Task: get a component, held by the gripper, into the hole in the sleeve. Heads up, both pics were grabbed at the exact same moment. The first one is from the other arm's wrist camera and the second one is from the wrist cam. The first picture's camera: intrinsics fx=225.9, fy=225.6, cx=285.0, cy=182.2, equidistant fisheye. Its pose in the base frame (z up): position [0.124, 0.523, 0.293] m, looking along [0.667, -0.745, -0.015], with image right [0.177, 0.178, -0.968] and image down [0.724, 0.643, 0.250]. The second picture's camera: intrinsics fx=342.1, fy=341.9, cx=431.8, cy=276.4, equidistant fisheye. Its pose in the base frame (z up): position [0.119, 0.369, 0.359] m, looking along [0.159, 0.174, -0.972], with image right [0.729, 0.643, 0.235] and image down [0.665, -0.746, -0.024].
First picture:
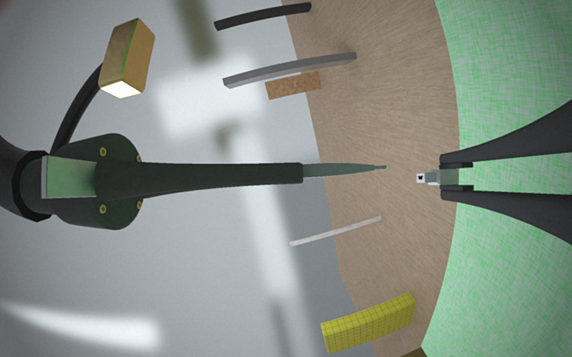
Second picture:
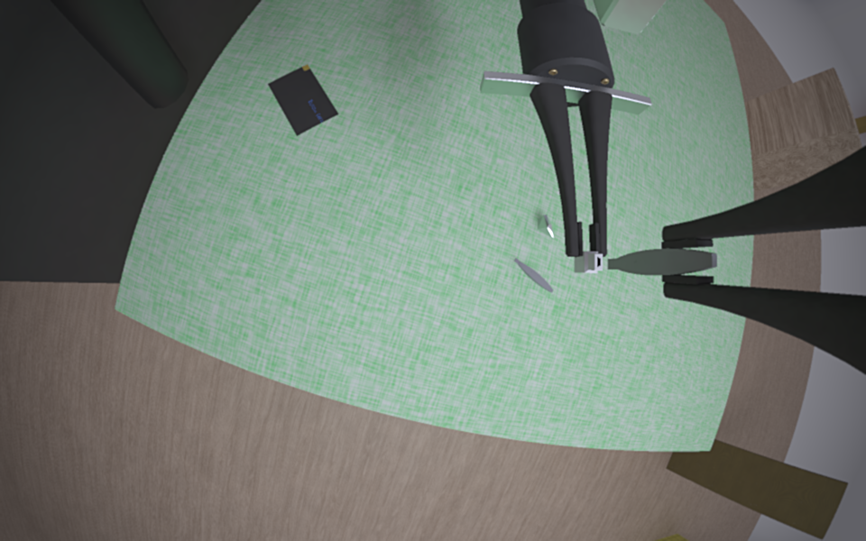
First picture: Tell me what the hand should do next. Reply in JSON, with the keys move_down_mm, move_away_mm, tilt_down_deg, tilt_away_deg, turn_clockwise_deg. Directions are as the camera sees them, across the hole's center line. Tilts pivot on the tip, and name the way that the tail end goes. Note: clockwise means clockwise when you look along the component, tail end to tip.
{"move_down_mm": 5.6, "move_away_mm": -1.5, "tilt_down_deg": -2, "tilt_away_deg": 1, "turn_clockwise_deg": 2}
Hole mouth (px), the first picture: (420, 177)
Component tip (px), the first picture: (385, 167)
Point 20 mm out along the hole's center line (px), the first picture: (386, 178)
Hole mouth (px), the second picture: (598, 261)
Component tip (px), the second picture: (608, 264)
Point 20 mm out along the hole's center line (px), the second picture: (618, 261)
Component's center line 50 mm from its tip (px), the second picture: (683, 261)
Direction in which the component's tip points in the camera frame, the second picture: [-0.04, -0.01, 1.00]
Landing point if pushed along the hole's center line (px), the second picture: (589, 264)
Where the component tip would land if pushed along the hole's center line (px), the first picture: (418, 166)
